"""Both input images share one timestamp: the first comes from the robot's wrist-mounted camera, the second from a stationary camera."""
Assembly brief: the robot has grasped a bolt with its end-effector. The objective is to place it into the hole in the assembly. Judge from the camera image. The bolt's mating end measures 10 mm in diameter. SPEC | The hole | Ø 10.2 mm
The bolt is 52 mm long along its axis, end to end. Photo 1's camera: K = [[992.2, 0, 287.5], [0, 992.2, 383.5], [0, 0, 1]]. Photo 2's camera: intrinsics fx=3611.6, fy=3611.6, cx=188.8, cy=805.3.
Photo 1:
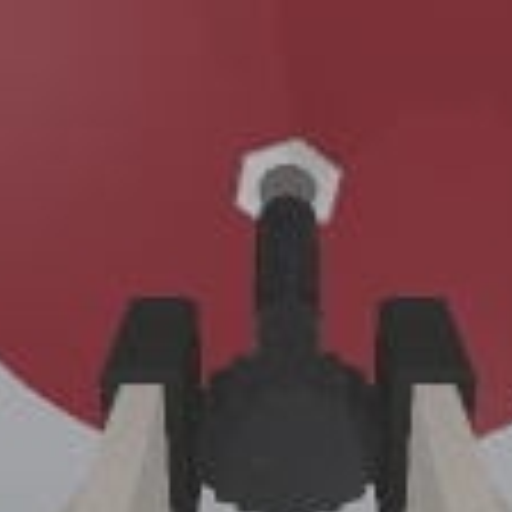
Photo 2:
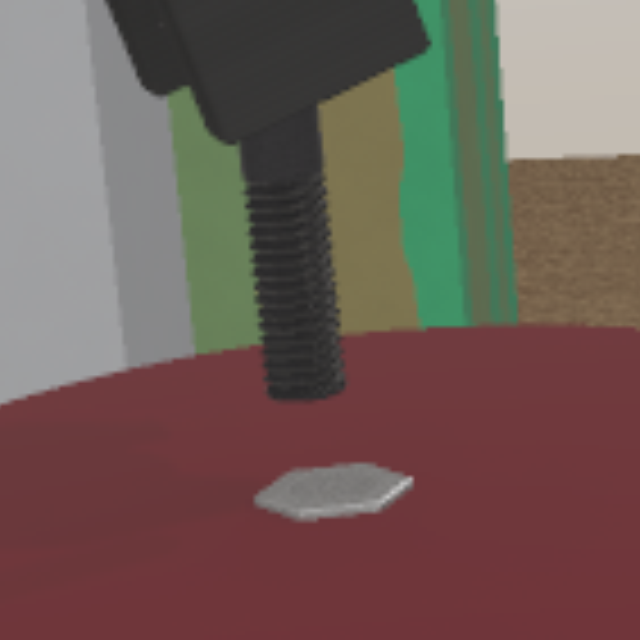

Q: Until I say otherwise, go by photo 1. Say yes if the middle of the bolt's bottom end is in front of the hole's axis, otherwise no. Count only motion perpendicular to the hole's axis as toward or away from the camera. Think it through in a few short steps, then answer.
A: Photo 1: leading end at (287, 219), hole at (287, 190)
Photo 2: leading end at (306, 391), hole at (333, 485)
Let g be the gap along the axis, d the offset away from photo 1's camera, and s the offset to the right in photo 1
s ≈ -0.1 mm
In photo 1 it looks 4.6 mm out along the axis: 0.53 g + 0.85 d = 4.6
In photo 2 it looks 11.4 mm out along the axis: 0.95 g + 0.08 d + 0.29 s = 11.4
Solving: g = 12.2 mm, d = -2.2 mm
Final answer: yes
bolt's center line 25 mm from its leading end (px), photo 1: (287, 317)
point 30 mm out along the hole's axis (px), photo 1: (288, 299)
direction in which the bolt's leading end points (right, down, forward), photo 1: [0.00, -0.68, 0.73]
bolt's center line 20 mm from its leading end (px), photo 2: (289, 226)
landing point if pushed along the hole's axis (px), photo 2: (315, 489)
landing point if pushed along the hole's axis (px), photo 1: (287, 179)
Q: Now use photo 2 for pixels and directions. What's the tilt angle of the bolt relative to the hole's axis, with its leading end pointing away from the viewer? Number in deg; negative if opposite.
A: 0
